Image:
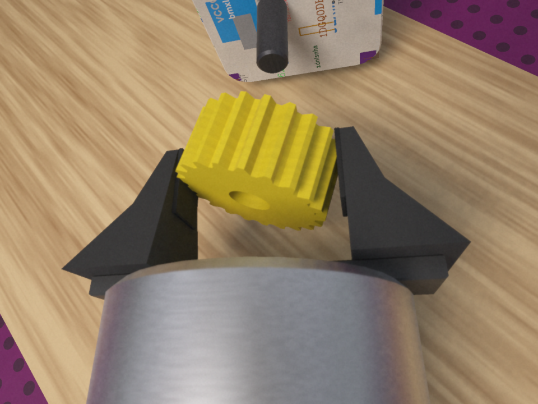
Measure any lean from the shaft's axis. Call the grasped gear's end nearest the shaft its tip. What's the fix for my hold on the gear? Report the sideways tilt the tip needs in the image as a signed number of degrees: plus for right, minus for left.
-17.7°

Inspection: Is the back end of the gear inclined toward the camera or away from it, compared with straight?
The back end is inclined 4.3° away from the camera.
